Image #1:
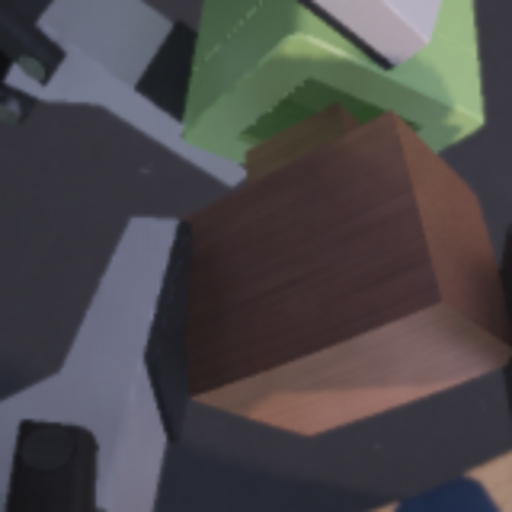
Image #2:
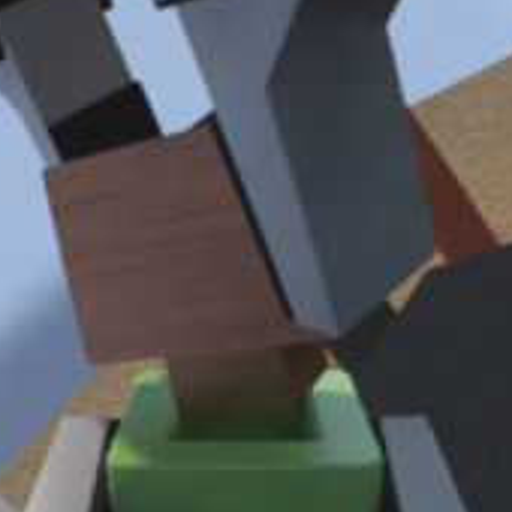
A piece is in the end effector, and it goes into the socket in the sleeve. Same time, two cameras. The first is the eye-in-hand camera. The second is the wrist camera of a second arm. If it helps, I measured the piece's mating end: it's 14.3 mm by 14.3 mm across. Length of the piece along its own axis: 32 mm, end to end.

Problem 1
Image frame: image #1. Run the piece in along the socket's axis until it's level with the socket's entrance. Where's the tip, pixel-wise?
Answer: (322, 138)
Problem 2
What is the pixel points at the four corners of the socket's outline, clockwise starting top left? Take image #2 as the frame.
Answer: (182, 386), (305, 386), (318, 438), (171, 438)
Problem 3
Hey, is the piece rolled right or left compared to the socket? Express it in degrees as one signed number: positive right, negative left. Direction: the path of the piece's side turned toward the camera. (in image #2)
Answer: -22.1
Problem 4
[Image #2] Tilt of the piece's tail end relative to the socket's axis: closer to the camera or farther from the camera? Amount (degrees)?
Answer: farther, 4.0°
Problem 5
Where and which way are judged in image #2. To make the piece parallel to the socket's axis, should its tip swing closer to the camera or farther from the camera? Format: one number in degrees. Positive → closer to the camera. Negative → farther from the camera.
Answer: -4.0
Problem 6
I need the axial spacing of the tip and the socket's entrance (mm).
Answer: 2.0 mm
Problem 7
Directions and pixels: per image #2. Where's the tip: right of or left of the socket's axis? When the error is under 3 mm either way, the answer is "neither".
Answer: neither
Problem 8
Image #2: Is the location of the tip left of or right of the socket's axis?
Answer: right
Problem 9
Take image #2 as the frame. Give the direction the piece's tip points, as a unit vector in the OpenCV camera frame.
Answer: [0.21, 0.96, 0.17]
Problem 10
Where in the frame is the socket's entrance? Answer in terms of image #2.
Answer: (244, 410)
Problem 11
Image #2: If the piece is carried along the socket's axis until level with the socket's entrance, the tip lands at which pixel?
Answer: (257, 410)
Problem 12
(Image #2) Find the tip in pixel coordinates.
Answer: (257, 395)
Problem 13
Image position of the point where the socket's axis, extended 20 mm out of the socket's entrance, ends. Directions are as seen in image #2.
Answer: (244, 247)
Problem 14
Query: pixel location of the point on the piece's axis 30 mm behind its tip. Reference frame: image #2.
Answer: (203, 148)
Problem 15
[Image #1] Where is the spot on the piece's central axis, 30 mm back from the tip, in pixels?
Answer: (360, 367)
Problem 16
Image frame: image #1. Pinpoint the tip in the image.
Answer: (321, 151)
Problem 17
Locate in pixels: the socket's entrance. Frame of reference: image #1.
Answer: (327, 132)
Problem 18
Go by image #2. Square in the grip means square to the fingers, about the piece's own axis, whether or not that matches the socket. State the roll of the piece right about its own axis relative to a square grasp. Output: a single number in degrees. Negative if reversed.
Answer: 32.3
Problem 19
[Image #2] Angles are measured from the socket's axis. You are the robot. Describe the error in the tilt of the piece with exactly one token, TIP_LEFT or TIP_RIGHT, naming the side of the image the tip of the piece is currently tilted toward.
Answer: TIP_RIGHT
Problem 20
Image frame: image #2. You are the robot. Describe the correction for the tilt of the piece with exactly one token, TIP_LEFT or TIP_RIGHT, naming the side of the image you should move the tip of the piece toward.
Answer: TIP_LEFT
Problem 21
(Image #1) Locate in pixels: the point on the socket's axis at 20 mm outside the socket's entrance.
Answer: (321, 278)
